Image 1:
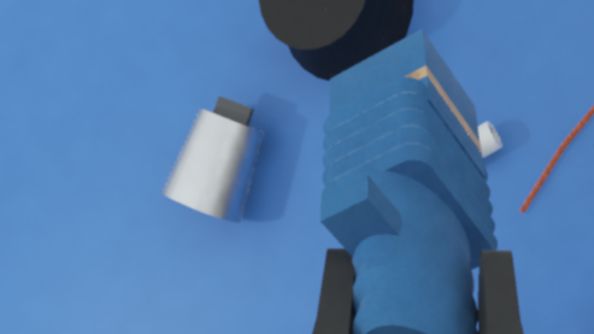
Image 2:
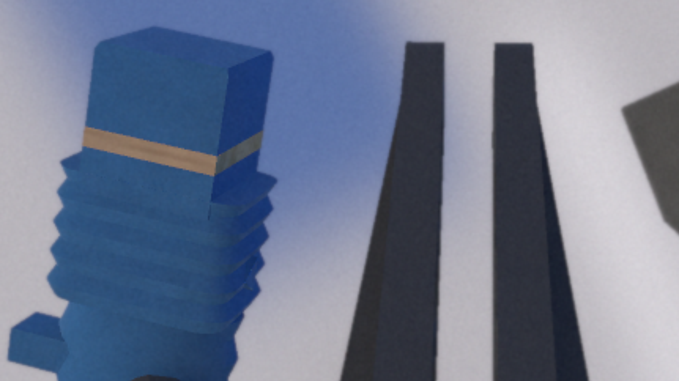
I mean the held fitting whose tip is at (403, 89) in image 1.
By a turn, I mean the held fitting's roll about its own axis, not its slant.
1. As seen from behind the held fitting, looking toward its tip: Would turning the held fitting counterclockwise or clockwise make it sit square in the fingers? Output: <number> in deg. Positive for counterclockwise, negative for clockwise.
-31
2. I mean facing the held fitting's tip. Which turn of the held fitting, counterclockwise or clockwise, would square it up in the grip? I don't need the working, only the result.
counterclockwise
